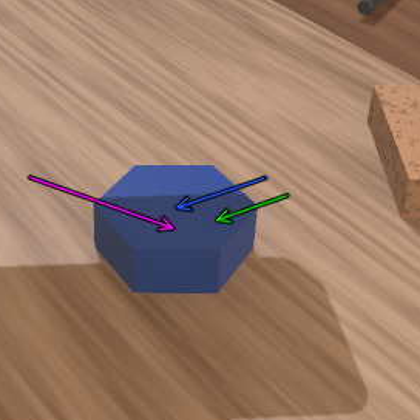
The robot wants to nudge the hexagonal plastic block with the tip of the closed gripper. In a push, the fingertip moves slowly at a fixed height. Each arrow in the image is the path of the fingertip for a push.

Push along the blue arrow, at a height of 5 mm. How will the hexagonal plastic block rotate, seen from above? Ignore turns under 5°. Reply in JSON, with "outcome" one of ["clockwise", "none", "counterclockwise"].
{"outcome": "counterclockwise"}
